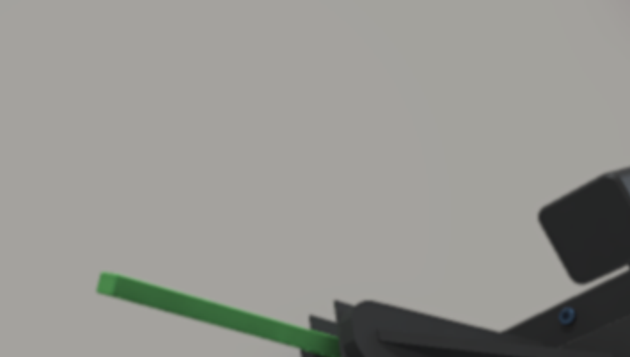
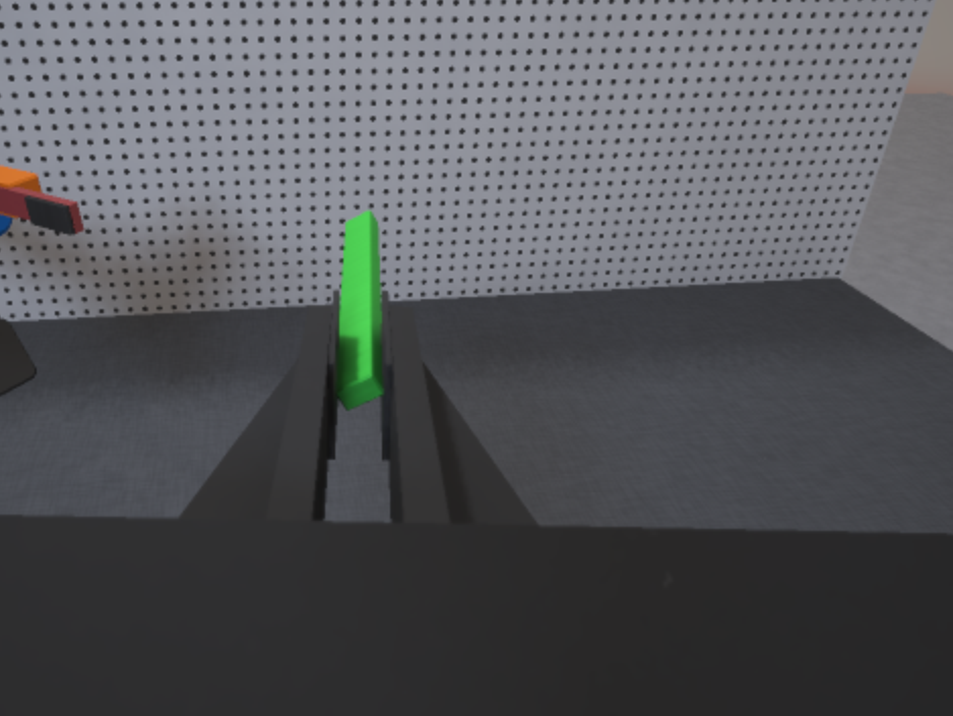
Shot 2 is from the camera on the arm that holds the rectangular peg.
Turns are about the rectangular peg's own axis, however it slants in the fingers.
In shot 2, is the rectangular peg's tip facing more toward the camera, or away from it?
Away

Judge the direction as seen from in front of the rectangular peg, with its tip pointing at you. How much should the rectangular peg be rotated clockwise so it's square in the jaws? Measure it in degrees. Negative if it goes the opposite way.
-30

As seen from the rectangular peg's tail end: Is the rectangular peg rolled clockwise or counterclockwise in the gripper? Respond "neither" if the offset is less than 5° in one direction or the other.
Counterclockwise

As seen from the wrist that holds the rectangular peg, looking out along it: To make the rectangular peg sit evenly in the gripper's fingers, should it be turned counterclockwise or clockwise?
Clockwise
